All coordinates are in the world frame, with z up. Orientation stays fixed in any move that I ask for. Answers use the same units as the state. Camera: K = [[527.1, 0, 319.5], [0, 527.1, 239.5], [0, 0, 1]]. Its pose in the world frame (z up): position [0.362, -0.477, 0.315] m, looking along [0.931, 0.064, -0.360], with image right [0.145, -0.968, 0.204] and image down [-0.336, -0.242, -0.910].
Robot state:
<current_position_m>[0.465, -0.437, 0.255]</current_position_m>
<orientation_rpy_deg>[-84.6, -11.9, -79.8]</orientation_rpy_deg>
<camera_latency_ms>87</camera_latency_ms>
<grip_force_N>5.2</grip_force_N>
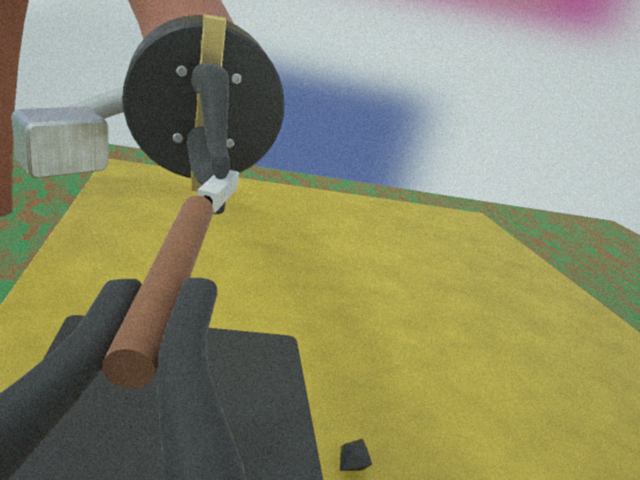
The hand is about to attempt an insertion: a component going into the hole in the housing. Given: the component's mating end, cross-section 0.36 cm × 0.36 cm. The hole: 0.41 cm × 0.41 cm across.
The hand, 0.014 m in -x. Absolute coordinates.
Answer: [0.451, -0.437, 0.255]
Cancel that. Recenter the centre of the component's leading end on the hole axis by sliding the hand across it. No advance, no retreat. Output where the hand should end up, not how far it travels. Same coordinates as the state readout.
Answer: [0.465, -0.435, 0.250]
